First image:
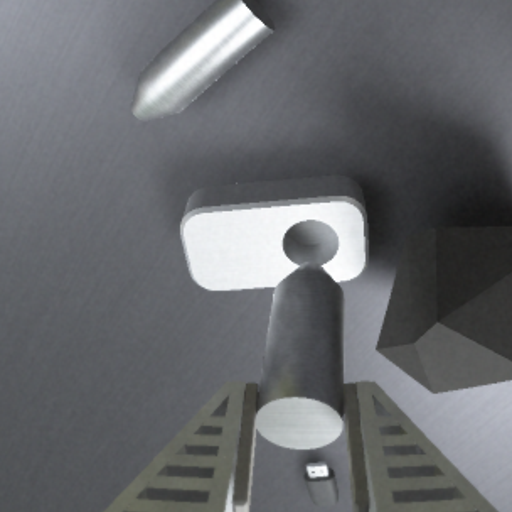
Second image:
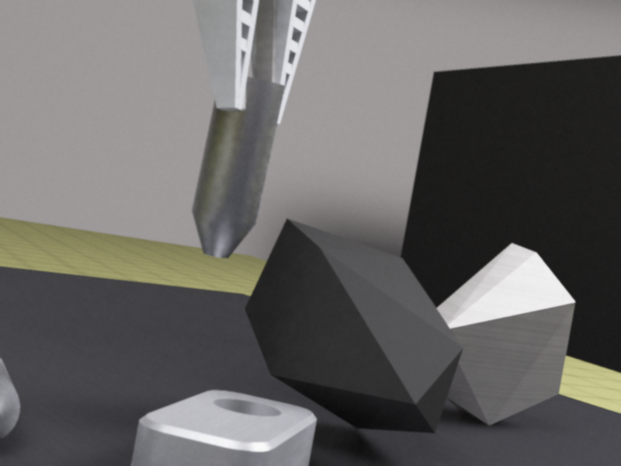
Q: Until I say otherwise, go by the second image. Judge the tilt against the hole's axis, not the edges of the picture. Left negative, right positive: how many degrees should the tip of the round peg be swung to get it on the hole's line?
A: 2°
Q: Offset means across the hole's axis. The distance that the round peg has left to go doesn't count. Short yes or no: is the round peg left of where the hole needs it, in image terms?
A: Yes
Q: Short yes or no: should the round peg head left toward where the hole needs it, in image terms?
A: No
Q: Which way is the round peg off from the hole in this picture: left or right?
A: left
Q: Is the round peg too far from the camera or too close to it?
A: Too far from the camera, by 4.9 mm.
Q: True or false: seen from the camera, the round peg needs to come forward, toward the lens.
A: True
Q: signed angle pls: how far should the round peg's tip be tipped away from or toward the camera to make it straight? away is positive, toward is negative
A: -5°
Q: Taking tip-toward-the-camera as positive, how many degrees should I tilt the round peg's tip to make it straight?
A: 5 degrees
